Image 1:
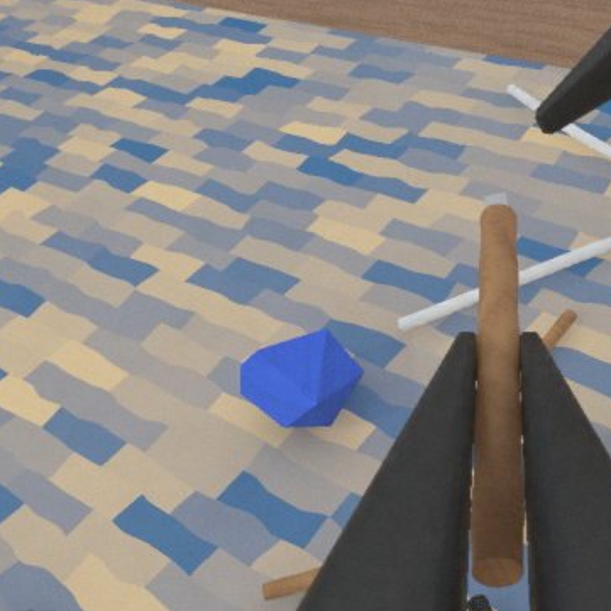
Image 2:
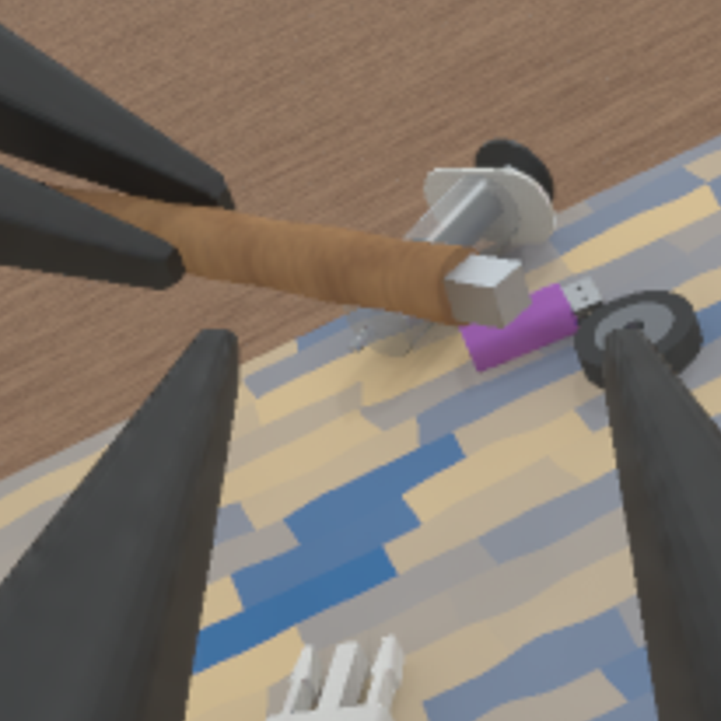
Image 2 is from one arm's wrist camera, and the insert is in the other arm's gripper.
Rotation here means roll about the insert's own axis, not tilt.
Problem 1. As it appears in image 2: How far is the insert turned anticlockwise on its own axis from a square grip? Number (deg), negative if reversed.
-15
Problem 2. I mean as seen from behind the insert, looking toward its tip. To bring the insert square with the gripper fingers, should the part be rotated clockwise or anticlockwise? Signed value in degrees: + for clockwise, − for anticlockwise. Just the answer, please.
+15
